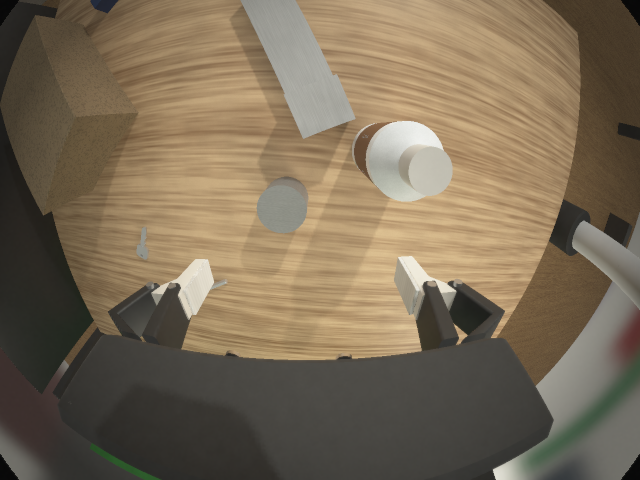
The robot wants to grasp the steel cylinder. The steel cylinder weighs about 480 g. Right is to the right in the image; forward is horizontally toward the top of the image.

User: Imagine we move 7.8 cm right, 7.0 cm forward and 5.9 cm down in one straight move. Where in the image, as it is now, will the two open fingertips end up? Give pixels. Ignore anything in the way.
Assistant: [337, 138] and [470, 149]

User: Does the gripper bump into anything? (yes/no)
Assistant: no

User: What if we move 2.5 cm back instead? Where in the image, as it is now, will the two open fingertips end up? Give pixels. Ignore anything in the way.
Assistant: [220, 302] and [388, 301]

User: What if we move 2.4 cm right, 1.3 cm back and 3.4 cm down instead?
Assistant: [262, 261] and [409, 258]

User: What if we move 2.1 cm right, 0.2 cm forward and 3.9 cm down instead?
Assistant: [257, 239] and [407, 236]

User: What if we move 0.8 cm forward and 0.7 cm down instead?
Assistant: [212, 254] and [394, 251]
